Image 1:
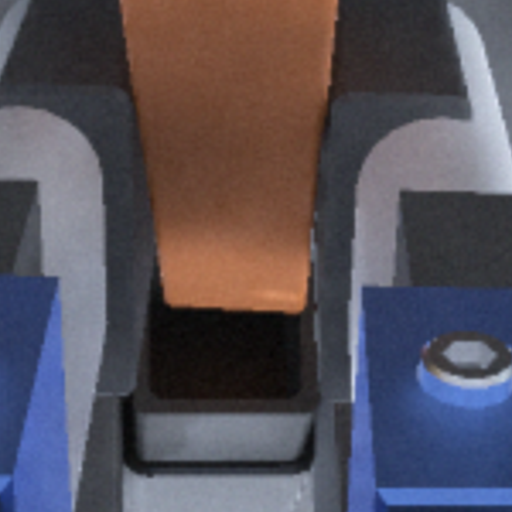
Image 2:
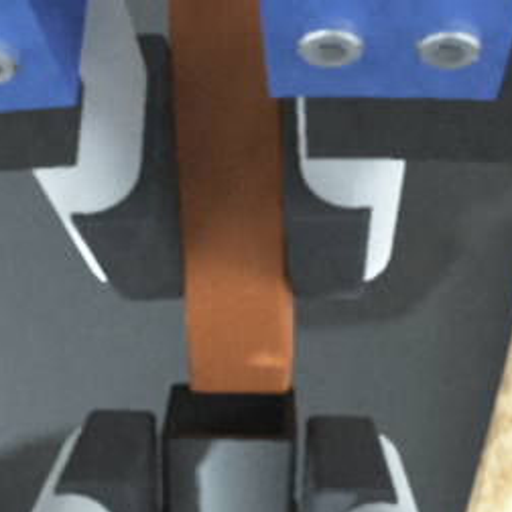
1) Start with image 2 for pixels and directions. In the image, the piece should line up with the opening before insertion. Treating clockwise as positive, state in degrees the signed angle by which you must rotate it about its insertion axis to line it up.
-5°
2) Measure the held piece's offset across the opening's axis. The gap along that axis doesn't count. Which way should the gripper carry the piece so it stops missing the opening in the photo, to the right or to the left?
It should carry it to the left.
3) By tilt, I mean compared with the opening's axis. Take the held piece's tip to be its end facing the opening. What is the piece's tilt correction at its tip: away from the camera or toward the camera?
The tip needs 2° toward the camera.
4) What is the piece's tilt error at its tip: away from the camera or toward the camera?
The tip is off by 2° away from the camera.
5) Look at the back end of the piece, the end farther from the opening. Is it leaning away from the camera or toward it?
Toward it
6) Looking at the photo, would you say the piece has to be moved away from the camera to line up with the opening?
No
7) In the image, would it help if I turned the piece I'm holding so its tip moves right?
No
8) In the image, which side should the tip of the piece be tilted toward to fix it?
Left
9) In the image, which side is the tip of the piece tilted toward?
Right
